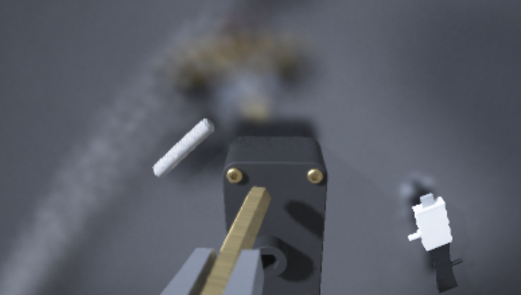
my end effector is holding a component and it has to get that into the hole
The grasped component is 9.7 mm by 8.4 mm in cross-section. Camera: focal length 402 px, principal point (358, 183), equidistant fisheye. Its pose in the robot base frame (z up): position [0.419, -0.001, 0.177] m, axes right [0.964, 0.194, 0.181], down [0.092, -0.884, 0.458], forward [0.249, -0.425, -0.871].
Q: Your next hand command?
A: Swing the component's rear end 11° right, pivoting on its tip. Shift the component 4.2 mm right and 33.8 mm away from the camera. Then push it straight in.

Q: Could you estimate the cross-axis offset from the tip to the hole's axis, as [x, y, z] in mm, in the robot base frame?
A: [5.8, -33.6, 0.0]

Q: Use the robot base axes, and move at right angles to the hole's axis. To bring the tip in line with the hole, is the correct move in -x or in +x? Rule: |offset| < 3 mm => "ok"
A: +x

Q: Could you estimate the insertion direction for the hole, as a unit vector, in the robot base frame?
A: [0.00, 0.00, -1.00]

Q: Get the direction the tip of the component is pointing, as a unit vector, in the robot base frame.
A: [0.18, 0.01, -0.98]
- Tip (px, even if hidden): (259, 196)
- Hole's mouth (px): (267, 262)
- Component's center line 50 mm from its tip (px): (223, 278)
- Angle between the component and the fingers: 0°
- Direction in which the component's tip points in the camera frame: [0.00, -0.44, 0.90]
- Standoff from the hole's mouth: 1.1 mm
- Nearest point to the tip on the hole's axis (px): (267, 264)
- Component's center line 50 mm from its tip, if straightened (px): (255, 281)
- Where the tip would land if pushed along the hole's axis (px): (259, 194)
